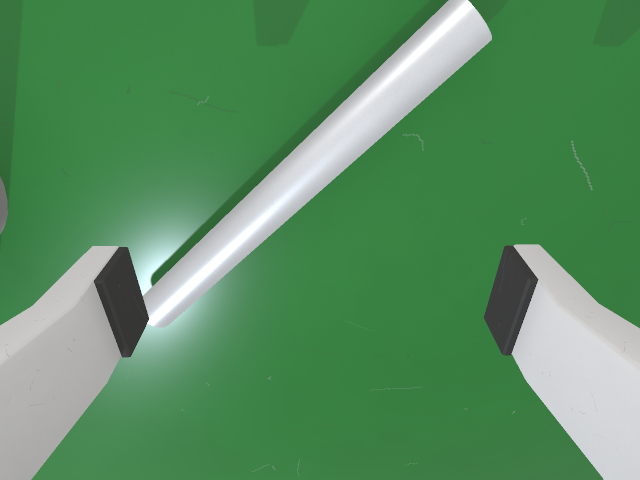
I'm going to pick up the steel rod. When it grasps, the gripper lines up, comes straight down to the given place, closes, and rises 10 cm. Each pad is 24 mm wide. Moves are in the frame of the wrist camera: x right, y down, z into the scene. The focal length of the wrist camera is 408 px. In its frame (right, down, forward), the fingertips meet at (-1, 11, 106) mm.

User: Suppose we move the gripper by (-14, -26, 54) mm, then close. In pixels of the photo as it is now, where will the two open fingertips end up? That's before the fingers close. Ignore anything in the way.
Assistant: (165, 203) and (399, 202)

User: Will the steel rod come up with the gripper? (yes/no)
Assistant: yes

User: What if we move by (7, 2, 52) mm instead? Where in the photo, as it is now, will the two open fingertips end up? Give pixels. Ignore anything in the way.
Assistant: (218, 275) and (455, 274)
